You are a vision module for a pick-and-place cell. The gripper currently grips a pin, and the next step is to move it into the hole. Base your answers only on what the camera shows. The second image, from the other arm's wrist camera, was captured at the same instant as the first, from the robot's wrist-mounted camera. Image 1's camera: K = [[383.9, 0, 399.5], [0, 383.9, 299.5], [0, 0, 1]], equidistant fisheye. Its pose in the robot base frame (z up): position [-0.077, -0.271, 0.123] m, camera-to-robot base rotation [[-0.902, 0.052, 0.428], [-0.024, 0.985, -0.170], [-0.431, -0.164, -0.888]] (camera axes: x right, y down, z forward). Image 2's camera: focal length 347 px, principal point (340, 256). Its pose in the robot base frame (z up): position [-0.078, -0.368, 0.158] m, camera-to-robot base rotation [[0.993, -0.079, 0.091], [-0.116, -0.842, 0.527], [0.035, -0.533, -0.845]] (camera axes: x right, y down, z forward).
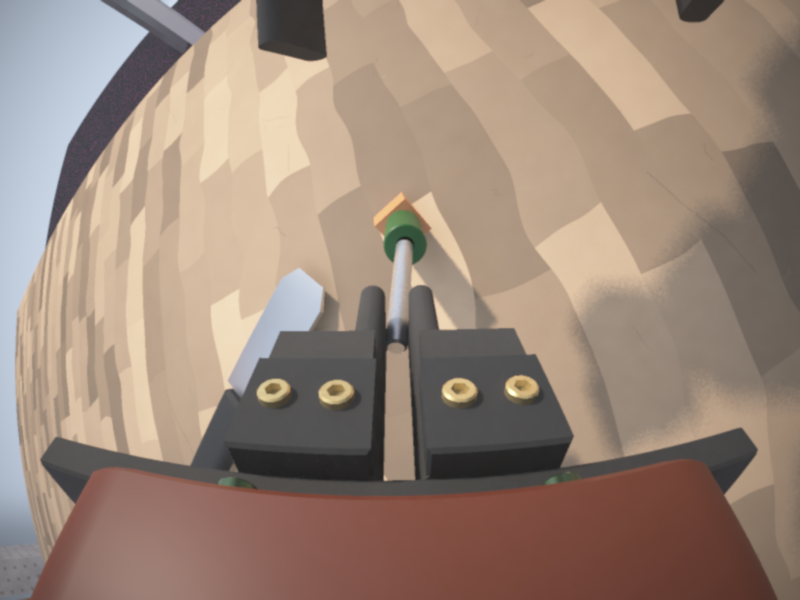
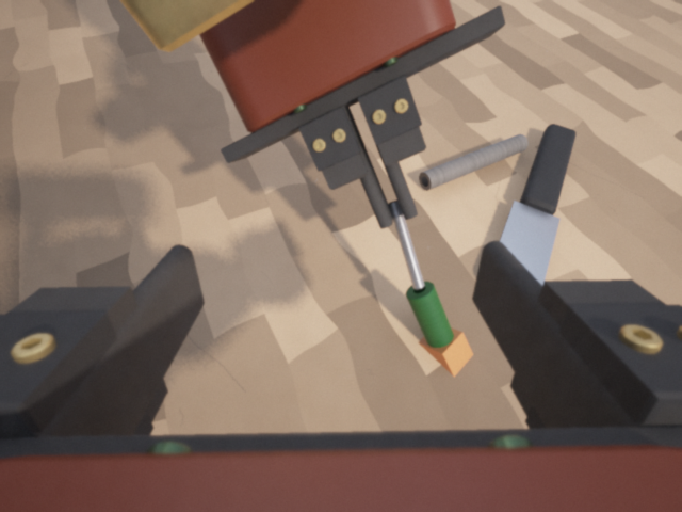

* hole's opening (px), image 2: (419, 289)
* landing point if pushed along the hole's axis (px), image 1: (404, 245)
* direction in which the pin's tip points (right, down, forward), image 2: [0.30, 0.95, 0.08]
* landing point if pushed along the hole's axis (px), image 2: (419, 289)
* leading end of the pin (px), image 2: (419, 288)
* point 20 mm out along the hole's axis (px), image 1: (407, 265)
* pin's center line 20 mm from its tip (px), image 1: (400, 291)
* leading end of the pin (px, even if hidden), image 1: (404, 245)
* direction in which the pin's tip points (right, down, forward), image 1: [0.06, -0.68, 0.73]
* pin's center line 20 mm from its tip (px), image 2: (406, 243)
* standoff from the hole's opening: 0.8 mm

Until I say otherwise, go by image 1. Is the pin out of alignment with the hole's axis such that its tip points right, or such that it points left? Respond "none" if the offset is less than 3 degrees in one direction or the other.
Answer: right
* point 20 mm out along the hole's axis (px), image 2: (403, 251)
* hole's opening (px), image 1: (405, 245)

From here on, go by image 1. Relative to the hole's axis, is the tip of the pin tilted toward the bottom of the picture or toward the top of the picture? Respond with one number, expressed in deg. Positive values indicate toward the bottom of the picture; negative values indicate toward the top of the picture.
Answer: -21

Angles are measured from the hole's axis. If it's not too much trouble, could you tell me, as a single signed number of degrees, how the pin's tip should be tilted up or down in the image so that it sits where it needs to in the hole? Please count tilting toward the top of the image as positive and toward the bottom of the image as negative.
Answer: -21°
